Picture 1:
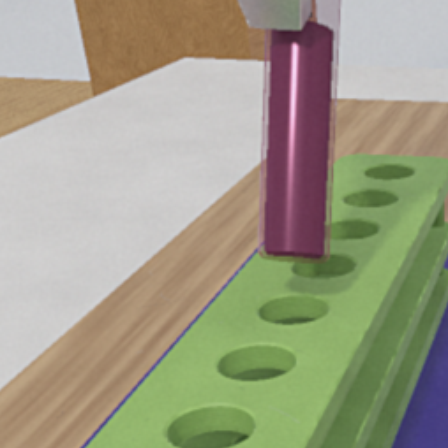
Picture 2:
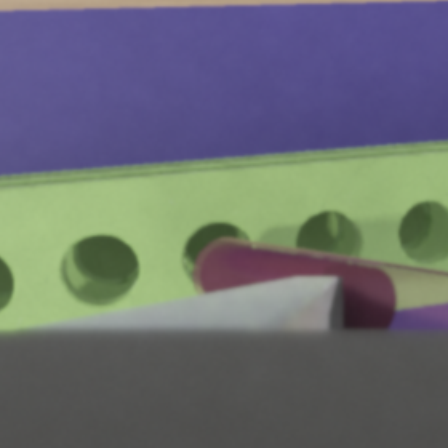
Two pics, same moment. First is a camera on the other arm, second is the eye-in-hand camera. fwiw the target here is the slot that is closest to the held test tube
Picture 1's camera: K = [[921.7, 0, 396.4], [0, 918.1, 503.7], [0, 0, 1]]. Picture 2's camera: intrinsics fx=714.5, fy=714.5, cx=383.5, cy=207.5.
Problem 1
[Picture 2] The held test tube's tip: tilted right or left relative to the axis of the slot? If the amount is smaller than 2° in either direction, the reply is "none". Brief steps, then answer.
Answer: Tip at (223, 272)
50 mm back along its center line: (387, 310)
If it were straight, that would be at (245, 348)
The difference has a component of 149.6 px right
At about 6.56 px/mm, that's 149.6 / 6.56 = 22.8 mm
Its rear end leans asin(22.8 / 50) = 27° that way, so its tip points left
Final answer: left
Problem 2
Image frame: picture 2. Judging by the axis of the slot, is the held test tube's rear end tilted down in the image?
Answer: no
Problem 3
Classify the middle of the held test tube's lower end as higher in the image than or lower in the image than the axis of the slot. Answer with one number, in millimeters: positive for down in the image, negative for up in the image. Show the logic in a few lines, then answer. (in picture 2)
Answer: Tip at (223, 272), slot at (220, 257)
Gap along the axis ≈ 11.2 mm
Pushed straight in, it lands at (219, 262)
Its miss has a component of 4.9 px down in the image
Scale that way ≈ 4.38 px/mm
Offset = 4.9 / 4.38 = 1.1 mm
Final answer: 1.1
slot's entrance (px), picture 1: (293, 308)
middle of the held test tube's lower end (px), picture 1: (293, 259)
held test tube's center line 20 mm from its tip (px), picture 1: (297, 161)
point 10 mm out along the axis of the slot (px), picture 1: (289, 264)
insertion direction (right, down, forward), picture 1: [0.02, 0.80, 0.59]
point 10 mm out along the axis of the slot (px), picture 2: (223, 266)
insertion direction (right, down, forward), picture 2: [-0.28, -0.13, 0.95]
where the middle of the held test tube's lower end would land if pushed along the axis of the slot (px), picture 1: (298, 308)
